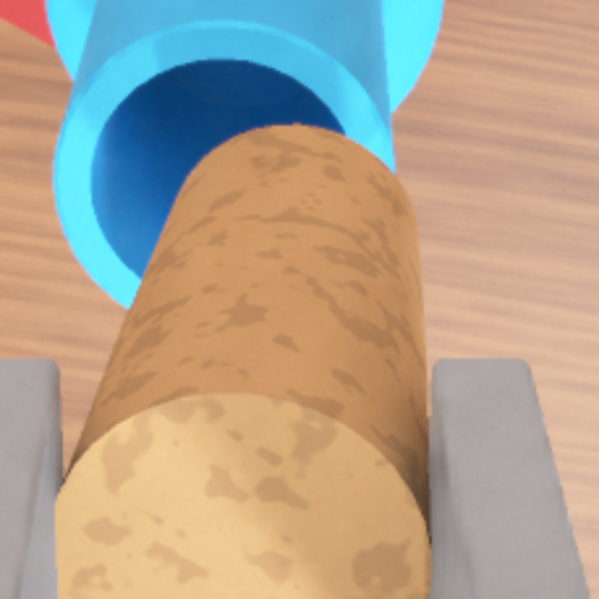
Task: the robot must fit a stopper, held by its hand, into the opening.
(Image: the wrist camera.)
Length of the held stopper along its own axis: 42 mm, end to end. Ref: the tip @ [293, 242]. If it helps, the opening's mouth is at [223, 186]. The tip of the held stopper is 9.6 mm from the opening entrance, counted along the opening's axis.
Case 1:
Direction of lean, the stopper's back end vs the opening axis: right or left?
Left
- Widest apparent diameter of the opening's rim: 268 px
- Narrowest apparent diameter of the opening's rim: 246 px
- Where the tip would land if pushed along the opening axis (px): [295, 189]
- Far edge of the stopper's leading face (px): [285, 353]
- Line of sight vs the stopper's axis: 24.0°
